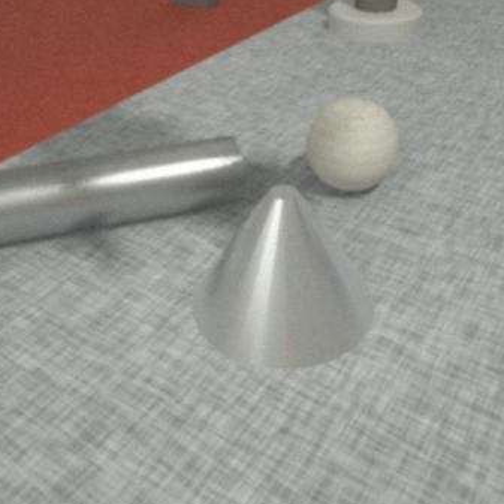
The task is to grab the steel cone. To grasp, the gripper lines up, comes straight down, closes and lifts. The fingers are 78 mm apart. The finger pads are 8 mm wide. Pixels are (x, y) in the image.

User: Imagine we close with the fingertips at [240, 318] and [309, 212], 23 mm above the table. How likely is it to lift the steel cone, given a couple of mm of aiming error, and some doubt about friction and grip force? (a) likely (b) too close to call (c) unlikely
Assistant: c
